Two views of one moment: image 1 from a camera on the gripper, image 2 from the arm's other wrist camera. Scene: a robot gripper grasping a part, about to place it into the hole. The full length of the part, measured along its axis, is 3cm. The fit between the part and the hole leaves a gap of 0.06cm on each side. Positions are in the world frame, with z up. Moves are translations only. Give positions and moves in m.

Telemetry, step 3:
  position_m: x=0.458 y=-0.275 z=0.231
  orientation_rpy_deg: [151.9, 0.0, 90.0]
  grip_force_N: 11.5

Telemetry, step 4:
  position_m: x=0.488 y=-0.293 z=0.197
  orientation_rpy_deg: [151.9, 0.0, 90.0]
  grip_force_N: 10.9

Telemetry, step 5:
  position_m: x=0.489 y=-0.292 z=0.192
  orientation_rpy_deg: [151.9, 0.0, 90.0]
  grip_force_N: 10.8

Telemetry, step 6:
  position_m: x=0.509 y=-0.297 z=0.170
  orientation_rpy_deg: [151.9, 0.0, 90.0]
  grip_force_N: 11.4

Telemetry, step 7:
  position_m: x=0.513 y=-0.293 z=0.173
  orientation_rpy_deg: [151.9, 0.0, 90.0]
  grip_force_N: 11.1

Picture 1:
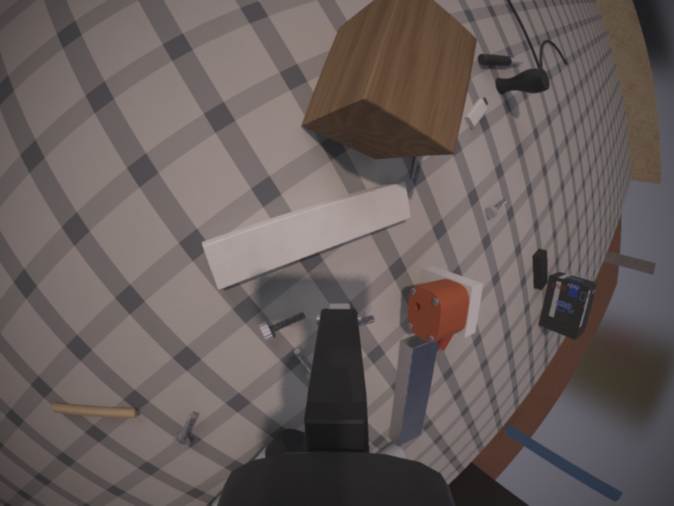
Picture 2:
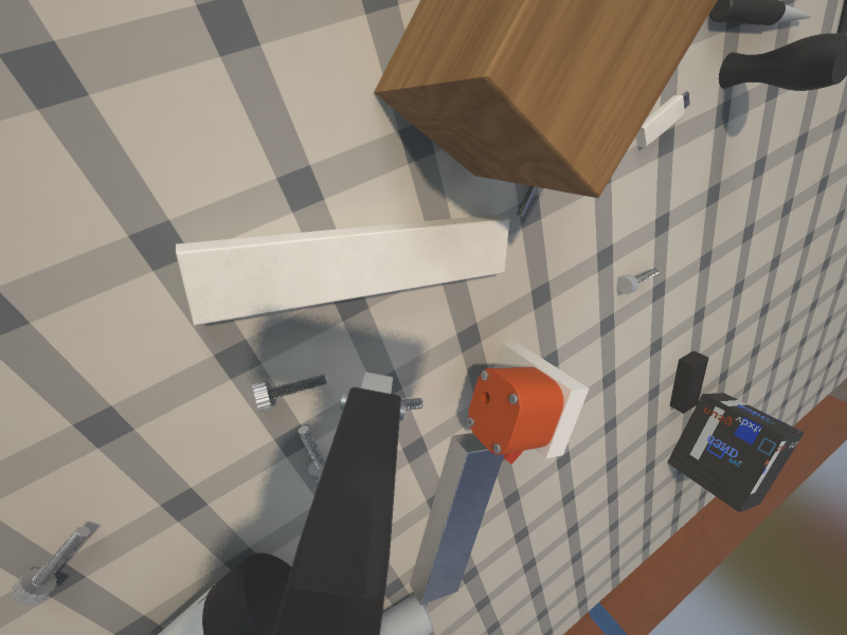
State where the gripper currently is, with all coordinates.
x=0.513 y=-0.293 z=0.173

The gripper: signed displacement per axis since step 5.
x=0.024 y=-0.001 z=-0.019
